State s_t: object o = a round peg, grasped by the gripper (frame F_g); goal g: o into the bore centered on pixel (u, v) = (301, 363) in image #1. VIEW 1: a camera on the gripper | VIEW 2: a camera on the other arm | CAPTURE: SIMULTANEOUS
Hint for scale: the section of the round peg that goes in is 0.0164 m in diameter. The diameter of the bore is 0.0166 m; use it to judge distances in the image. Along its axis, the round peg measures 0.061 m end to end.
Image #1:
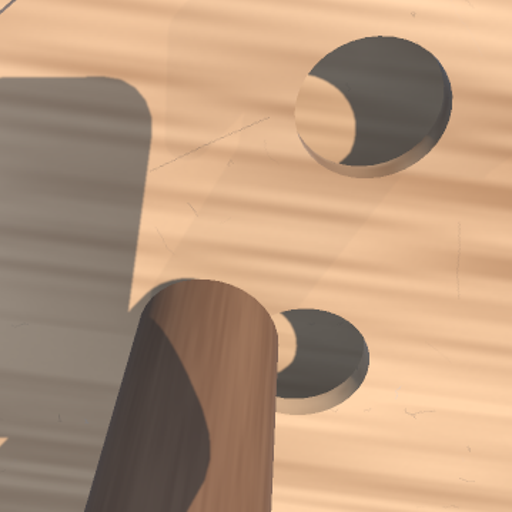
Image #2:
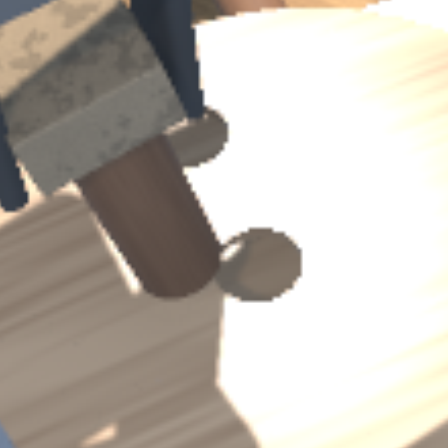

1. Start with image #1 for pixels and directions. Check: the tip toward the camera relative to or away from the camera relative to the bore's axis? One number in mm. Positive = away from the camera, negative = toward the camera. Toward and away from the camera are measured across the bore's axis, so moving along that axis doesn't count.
-9.0

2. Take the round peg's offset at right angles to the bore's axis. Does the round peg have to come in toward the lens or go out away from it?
out

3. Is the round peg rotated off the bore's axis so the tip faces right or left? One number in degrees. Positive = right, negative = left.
+8.8
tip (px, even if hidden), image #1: (208, 331)
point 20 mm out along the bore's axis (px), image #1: (332, 493)
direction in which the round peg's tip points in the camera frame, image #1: [0.20, -0.39, 0.90]
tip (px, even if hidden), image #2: (180, 262)
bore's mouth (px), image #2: (258, 264)
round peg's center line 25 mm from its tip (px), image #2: (136, 188)
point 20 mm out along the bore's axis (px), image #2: (246, 197)
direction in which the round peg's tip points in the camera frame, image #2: [0.14, 0.35, 0.93]
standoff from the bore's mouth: 2.9 mm
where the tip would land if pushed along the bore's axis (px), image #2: (182, 271)
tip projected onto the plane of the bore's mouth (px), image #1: (206, 316)

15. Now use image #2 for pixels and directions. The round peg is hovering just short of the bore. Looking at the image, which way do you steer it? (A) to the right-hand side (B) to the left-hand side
A
